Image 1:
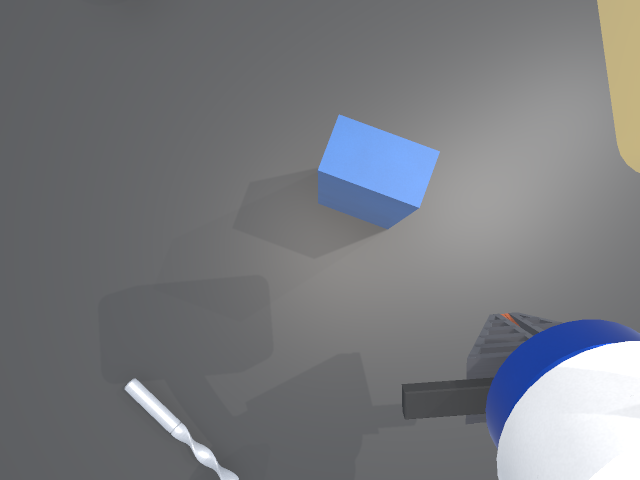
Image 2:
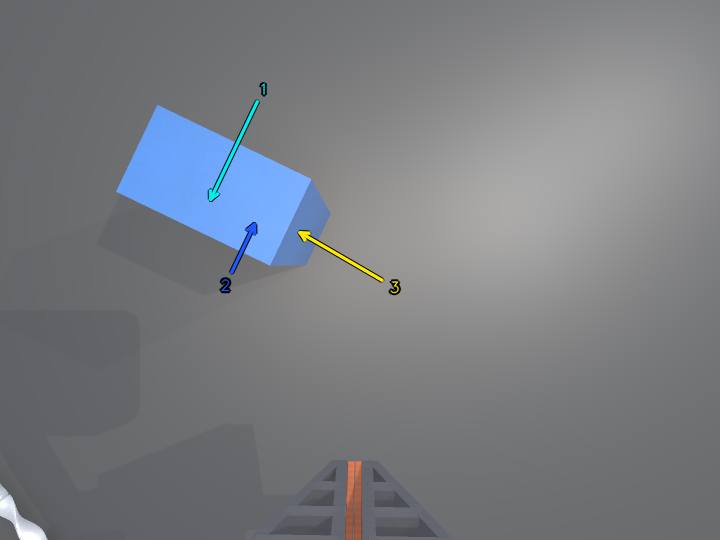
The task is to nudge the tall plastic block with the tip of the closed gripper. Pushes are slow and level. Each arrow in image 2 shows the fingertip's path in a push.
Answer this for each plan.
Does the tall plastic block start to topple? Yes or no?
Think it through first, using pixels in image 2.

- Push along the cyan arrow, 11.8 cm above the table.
Center of mass: [250, 205]
Path: [257, 101] to [210, 199]
The push is 11.8 cm up, and the edge of the base is 1.6 cm past the center of mass.
Tipping takes table friction over about 0.1, and most tables have more.
Answer: Yes
